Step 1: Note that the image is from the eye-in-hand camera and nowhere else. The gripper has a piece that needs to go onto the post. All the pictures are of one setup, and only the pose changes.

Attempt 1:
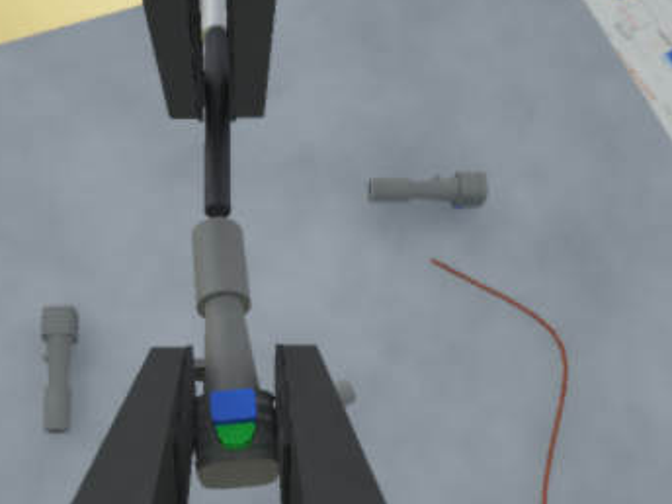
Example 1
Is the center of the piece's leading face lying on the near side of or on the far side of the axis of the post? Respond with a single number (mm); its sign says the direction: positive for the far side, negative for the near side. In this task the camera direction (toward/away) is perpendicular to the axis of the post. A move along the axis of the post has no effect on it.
1.4
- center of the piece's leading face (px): (217, 234)

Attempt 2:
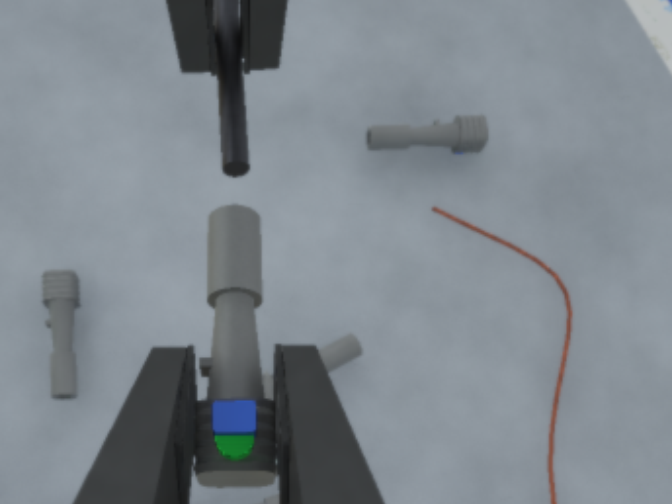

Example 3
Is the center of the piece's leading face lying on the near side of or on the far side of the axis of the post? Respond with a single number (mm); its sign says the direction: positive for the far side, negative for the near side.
2.0
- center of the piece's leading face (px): (234, 219)

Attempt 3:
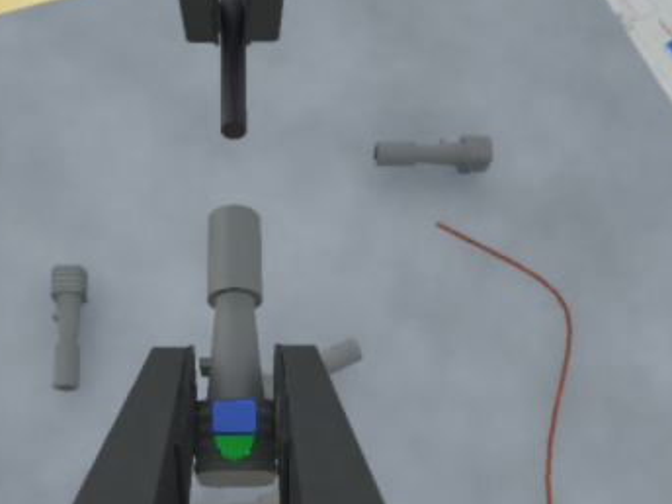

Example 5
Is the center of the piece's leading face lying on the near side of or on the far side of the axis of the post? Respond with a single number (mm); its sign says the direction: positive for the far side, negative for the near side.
0.0
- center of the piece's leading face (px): (234, 219)

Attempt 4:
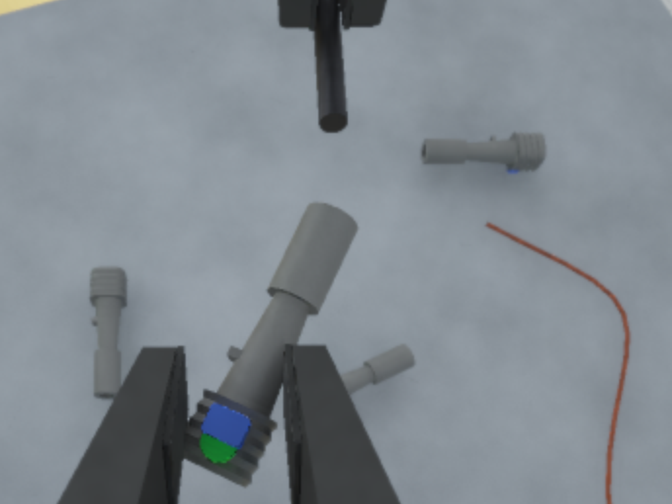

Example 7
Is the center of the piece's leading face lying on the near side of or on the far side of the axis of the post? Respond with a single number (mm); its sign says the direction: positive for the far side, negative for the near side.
4.4
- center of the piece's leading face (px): (333, 217)

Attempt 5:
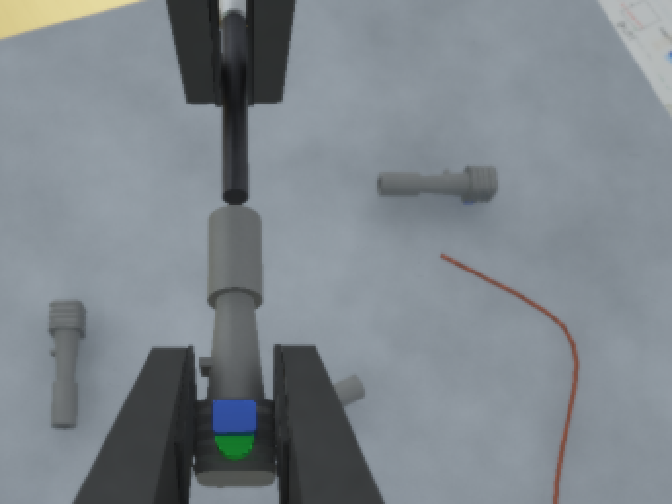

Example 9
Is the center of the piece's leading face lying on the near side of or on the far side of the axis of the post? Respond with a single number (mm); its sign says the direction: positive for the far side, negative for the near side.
0.0
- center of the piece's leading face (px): (234, 219)

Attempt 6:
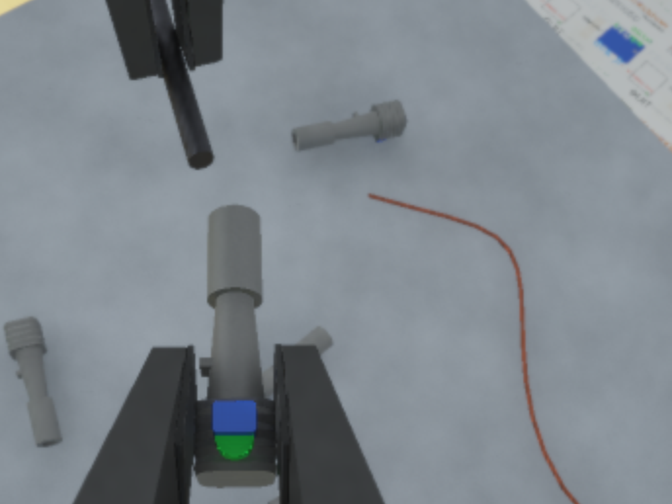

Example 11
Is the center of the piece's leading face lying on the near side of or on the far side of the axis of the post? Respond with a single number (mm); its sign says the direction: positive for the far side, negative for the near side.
0.6
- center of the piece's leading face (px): (234, 219)

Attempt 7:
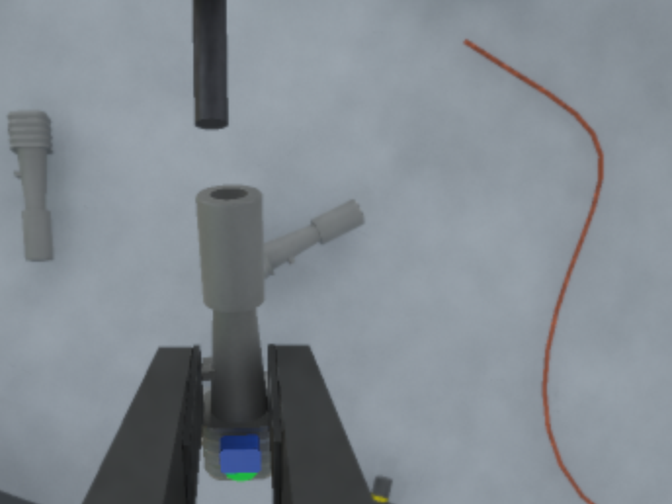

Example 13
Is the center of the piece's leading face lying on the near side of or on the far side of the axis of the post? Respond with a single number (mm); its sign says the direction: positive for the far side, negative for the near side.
-4.8
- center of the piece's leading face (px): (228, 193)

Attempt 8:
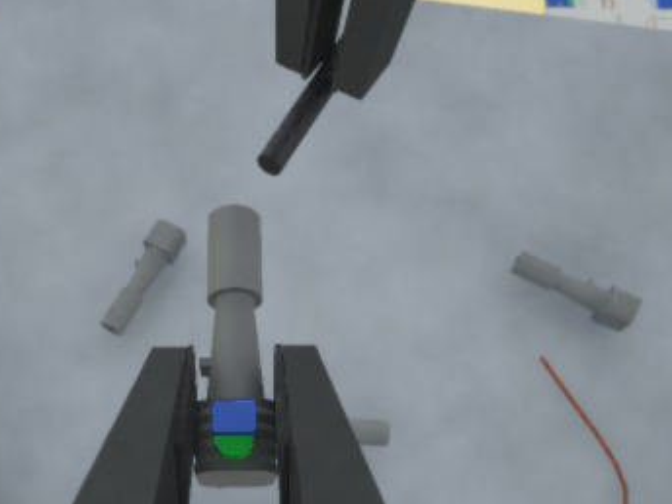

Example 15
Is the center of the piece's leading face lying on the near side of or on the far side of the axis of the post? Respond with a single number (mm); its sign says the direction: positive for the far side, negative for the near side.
2.8
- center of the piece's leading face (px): (234, 219)
